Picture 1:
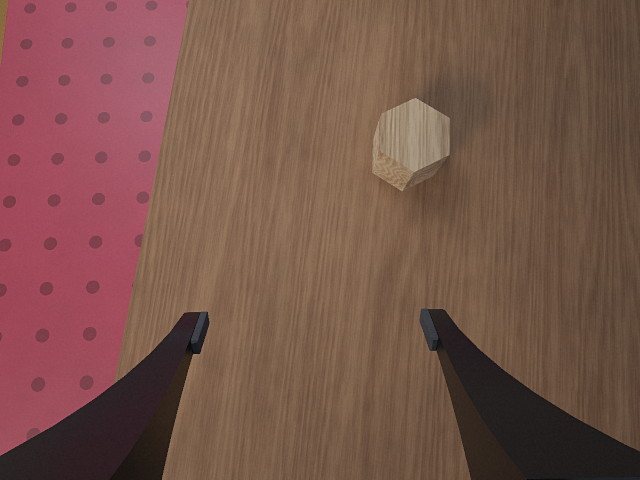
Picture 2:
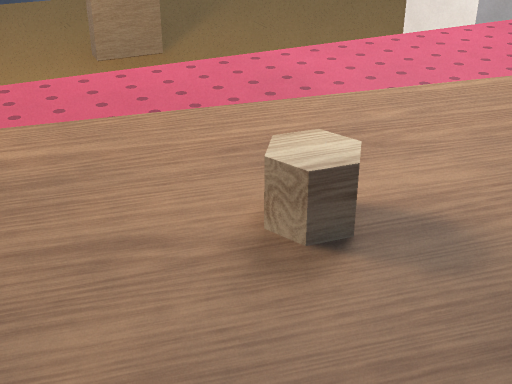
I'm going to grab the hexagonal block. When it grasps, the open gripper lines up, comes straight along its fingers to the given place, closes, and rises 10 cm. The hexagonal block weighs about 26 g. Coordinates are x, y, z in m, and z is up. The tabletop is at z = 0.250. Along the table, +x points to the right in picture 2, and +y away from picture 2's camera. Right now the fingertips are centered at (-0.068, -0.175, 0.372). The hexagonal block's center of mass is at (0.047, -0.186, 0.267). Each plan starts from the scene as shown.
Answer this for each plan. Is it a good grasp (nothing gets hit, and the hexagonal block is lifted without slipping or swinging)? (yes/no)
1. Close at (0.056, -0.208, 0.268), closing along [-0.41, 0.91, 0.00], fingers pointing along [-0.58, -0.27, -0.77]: no
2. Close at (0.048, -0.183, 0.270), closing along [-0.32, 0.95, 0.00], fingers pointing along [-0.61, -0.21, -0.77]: yes
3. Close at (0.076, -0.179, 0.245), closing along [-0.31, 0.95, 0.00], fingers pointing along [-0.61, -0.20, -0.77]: no
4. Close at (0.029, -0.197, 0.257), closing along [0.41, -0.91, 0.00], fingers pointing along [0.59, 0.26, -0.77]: no
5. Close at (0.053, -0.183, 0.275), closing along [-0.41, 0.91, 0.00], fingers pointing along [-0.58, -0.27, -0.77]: yes
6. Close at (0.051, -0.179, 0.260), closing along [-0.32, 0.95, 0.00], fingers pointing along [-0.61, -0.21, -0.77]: yes
